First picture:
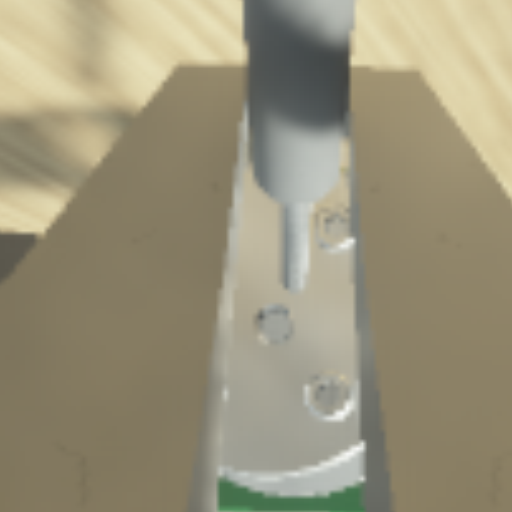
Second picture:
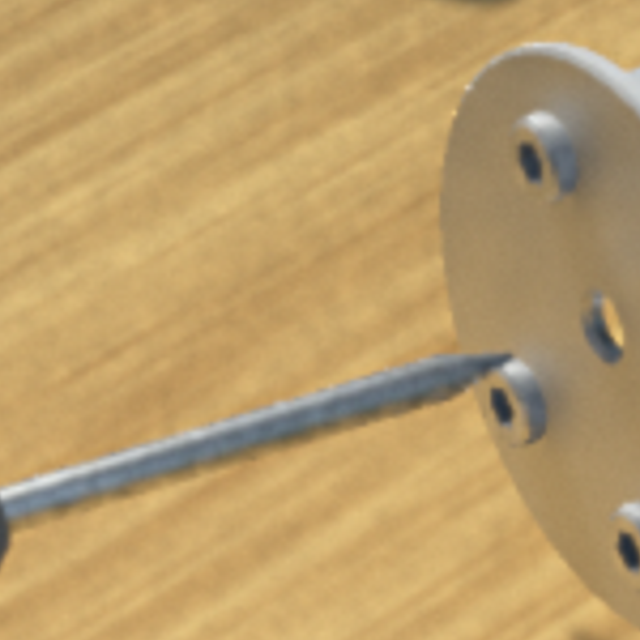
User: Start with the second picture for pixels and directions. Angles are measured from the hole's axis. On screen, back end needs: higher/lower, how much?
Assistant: Lower, 2.2°
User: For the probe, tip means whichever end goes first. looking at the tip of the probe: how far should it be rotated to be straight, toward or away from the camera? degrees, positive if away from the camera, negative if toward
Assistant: +9.2°
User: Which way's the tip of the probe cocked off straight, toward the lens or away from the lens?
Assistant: Toward
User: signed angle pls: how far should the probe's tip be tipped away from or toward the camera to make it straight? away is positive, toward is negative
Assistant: +9.2°
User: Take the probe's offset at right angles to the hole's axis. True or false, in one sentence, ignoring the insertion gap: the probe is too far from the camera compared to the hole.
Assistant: True, it is too far from the camera.
